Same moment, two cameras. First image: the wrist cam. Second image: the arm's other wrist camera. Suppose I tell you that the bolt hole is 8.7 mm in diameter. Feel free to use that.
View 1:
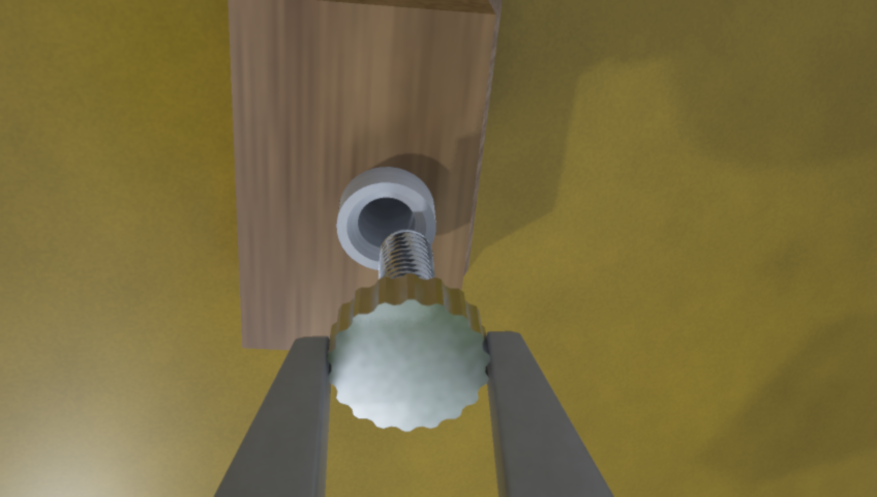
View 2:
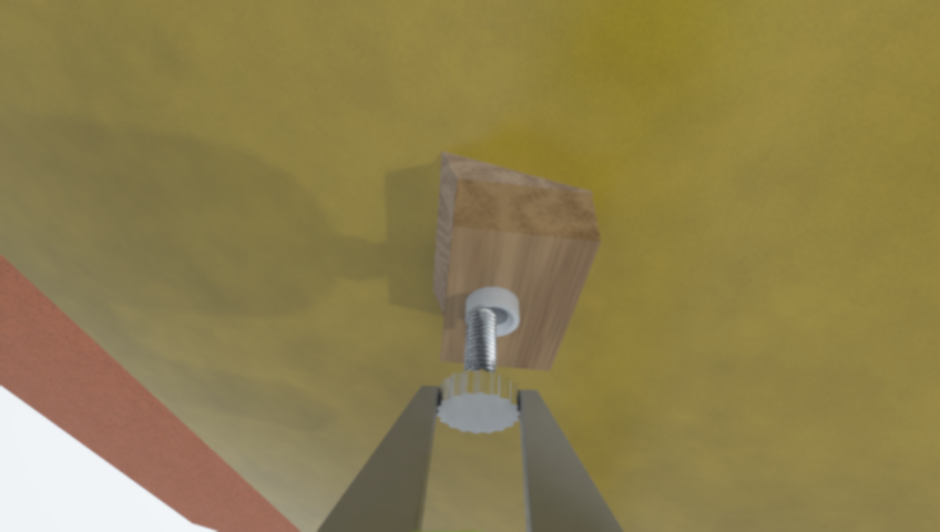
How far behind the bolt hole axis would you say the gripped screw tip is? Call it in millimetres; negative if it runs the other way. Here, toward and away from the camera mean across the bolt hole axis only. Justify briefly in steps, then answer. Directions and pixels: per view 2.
View 2: tip at (481, 317), bolt hole at (492, 320)
View 1: tip at (406, 251), bolt hole at (386, 228)
Let g be the gap along the axis, d the offset away from view 2's camera, and s the offset to the right in view 2
s ≈ -2.8 mm
In view 2 it looks -0.9 mm out along the axis: 0.79 g + 0.62 d + 0.01 s = -0.9
In view 1 it looks 3.4 mm out along the axis: 0.46 g - 0.88 d + 0.06 s = 3.4
Solving: g = 1.5 mm, d = -3.3 mm
So: -3.3
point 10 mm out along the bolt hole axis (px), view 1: (385, 261)
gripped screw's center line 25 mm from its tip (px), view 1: (408, 352)
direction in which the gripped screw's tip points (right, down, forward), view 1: [-0.04, -0.49, 0.87]
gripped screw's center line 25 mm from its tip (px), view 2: (478, 401)
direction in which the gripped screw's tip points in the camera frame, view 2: [0.03, -0.73, 0.69]
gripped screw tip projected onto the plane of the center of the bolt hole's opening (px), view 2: (482, 312)
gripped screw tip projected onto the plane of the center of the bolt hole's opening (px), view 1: (406, 246)

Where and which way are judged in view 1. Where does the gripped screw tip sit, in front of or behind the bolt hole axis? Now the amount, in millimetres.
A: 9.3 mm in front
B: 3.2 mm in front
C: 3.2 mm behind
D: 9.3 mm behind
C

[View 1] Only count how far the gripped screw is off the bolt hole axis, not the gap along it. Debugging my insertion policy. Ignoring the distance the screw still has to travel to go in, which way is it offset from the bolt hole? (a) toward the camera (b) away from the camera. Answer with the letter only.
b
